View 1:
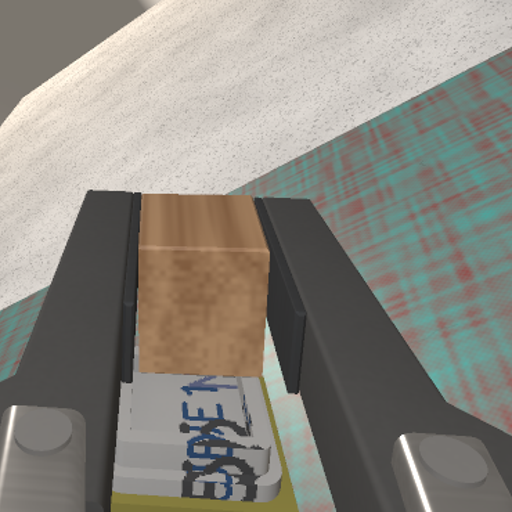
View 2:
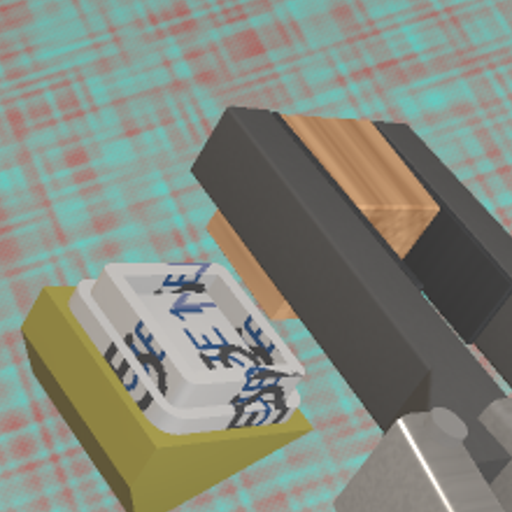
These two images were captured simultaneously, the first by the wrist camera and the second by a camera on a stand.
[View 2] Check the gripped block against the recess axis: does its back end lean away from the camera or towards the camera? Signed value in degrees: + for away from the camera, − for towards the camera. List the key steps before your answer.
If it were straight, the gripped block would be seen about 62° from end-on
It's seen about 59° from end-on
Its back end leans 62 - 59 = 3° towards the camera, so its leading end points away from the camera
Answer: -3
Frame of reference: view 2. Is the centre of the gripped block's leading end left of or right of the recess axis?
right
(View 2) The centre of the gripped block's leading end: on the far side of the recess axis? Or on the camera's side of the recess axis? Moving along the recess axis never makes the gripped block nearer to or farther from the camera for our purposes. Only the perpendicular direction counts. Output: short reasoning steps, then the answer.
View 2: leading end at [282, 273], recess at [206, 320]
View 1: leading end at [196, 338], recess at [187, 392]
Let g be the gap along the axis, d the offset away from view 2's camera, and s the offset to the right in view 2
s ≈ 5.5 mm
In view 2 it looks 11.2 mm out along the axis: 0.86 g + 0.51 d - 0.01 s = 11.2
In view 1 it looks 0.9 mm across the axis (right is positive): 0.76 d + 0.65 s = 0.9
Solving: g = 15.2 mm, d = -3.5 mm
Answer: camera's side
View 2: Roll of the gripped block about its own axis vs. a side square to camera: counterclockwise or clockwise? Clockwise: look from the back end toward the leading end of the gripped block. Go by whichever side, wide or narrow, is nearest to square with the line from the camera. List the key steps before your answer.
Across its leading end, its midline runs from [250, 229] to [315, 319]
Square to the camera, that would run from [230, 236] to [334, 310]
So it's rolled about 34° clockwise
Answer: clockwise
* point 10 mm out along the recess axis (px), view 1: [190, 341]
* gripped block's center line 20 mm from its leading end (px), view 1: [199, 224]
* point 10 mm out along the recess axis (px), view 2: [238, 269]
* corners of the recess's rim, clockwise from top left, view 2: [122, 275], [218, 274], [288, 363], [192, 370]
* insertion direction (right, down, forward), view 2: [-0.48, 0.69, 0.55]
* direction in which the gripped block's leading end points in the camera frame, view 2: [-0.48, 0.65, 0.59]
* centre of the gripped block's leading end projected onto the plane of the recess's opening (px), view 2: [231, 350]
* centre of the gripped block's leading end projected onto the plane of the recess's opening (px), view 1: [192, 418]
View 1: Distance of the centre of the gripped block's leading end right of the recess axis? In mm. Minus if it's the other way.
1.0
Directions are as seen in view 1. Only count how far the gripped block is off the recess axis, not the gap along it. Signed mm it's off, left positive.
-1.0 mm
